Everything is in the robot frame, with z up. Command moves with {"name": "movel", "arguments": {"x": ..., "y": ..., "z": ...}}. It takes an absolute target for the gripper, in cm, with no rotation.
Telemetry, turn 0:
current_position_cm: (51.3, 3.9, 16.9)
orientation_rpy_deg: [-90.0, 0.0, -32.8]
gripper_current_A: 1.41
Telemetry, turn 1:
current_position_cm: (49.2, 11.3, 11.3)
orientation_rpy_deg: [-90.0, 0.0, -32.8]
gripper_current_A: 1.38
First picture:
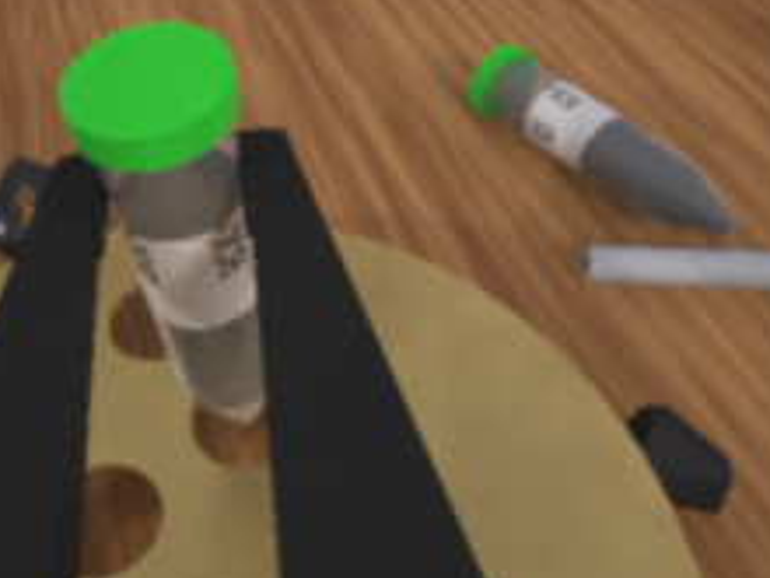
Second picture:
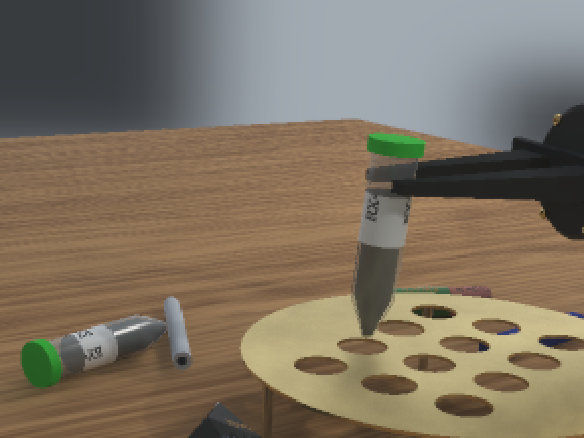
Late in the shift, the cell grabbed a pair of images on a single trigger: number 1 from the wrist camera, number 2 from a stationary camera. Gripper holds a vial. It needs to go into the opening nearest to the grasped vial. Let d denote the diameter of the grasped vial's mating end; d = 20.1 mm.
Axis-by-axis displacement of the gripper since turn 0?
(-2.1, 7.4, -5.6)

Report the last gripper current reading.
1.38 A
